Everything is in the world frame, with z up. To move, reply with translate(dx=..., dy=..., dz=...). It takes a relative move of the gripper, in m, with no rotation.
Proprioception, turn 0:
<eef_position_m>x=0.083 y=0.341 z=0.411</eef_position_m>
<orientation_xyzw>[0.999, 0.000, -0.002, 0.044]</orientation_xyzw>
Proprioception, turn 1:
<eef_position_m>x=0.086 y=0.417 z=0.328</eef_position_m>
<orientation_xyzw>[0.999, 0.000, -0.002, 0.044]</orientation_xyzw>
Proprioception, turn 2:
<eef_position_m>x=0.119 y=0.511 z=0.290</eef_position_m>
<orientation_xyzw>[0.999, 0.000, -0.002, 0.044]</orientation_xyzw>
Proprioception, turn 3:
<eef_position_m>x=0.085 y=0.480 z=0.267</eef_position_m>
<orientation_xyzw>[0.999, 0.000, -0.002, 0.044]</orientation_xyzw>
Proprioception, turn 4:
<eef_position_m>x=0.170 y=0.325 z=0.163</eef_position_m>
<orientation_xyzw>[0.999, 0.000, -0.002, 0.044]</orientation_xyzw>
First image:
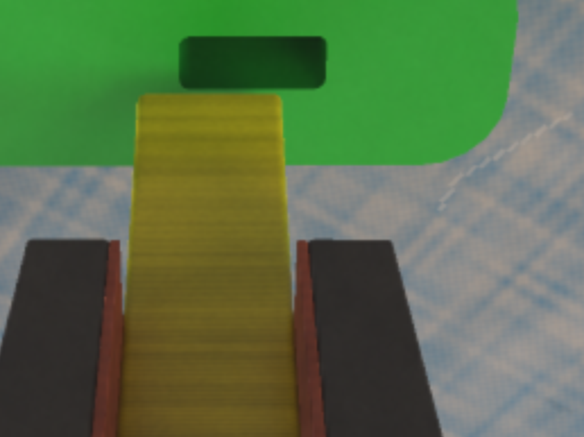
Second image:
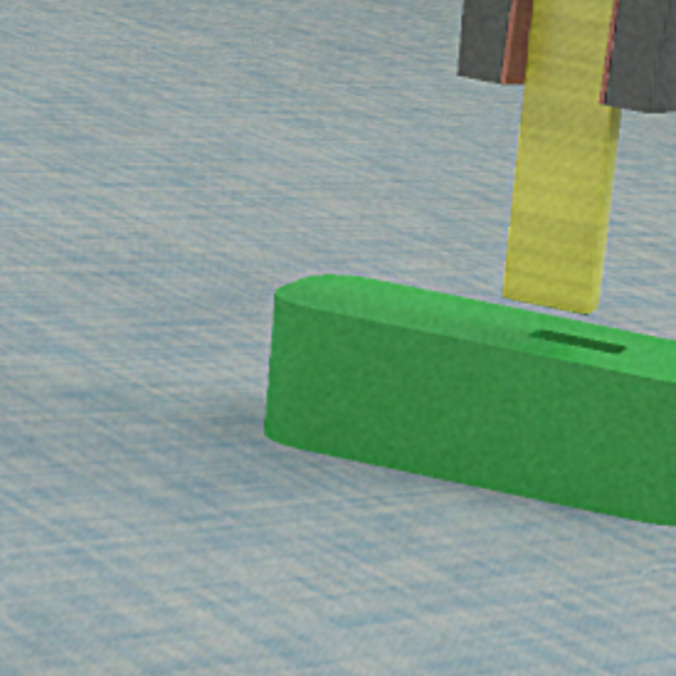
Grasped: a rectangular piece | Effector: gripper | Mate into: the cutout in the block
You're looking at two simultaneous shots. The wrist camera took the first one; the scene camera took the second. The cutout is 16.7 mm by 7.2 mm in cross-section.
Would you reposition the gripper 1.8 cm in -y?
translate(dx=0.000, dy=-0.018, dz=0.000)

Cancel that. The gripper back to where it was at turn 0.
translate(dx=-0.087, dy=0.016, dz=0.248)

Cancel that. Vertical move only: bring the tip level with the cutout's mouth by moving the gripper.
translate(dx=0.000, dy=0.000, dz=-0.006)
